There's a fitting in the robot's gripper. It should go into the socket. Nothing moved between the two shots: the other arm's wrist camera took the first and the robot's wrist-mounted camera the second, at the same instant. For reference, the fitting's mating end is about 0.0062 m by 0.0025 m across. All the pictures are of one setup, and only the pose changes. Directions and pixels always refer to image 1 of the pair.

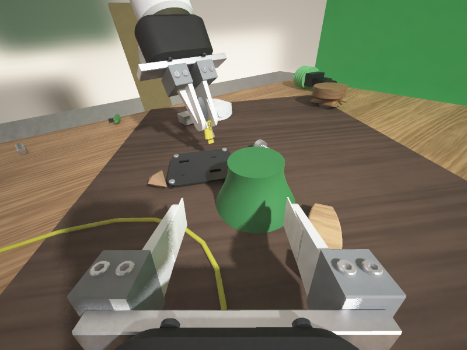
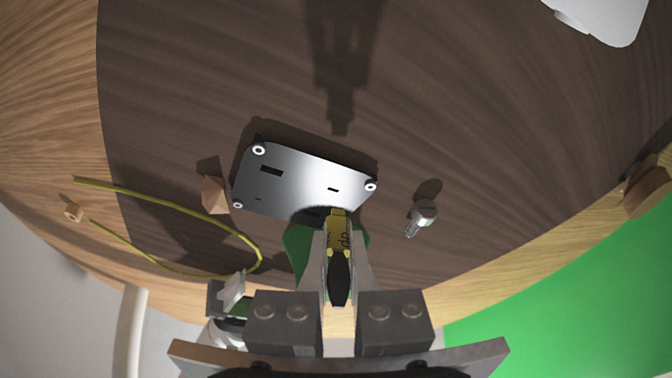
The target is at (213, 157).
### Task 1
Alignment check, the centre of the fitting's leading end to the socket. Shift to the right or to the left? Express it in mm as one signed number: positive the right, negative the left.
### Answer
0.1
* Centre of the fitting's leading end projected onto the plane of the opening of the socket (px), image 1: (212, 154)
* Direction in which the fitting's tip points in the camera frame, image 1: [0.19, 0.87, 0.46]

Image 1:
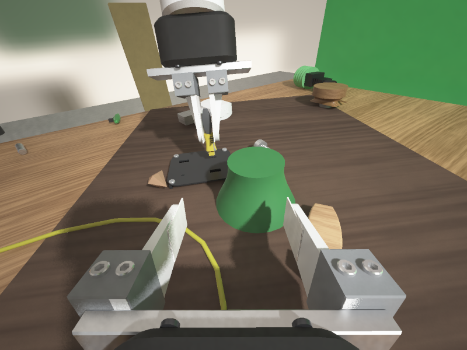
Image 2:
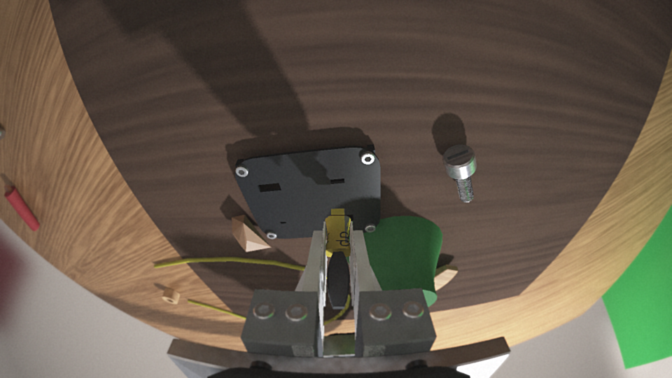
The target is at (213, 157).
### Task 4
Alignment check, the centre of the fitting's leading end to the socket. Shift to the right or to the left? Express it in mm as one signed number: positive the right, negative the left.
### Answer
1.0
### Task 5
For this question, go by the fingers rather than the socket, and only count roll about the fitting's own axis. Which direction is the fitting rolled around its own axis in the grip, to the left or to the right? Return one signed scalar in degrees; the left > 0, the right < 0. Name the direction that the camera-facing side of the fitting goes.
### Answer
0.0
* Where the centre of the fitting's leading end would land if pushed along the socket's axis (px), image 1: (213, 162)
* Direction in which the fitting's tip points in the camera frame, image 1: [0.07, 0.82, 0.57]

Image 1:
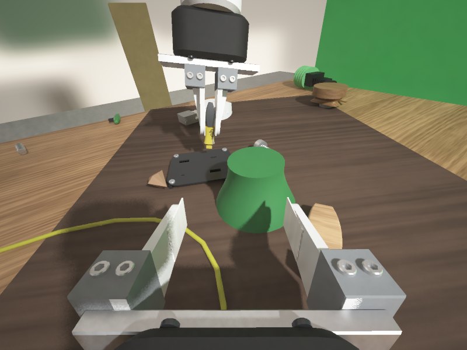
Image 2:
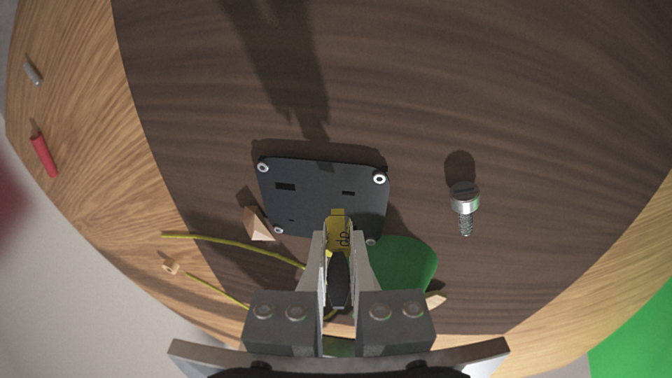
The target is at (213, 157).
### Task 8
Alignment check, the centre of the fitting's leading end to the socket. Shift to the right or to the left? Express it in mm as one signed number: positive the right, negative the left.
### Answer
3.2
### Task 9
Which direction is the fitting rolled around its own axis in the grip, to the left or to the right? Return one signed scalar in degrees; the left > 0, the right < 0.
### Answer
0.0
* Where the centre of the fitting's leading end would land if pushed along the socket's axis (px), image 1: (210, 157)
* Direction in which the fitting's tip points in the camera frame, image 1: [-0.10, 0.82, 0.56]

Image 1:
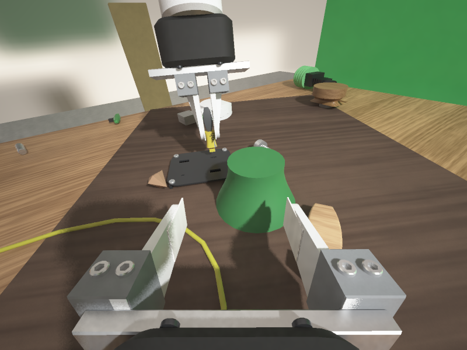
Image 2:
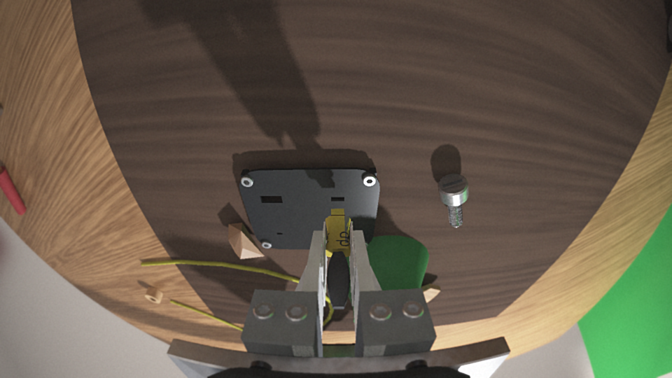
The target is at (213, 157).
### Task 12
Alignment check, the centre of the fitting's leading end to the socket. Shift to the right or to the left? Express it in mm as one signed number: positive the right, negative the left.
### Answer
0.0
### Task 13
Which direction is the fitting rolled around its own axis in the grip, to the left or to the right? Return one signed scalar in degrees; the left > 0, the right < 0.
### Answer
0.0
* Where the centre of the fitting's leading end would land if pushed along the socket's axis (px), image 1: (213, 157)
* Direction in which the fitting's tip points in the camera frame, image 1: [0.06, 0.80, 0.60]
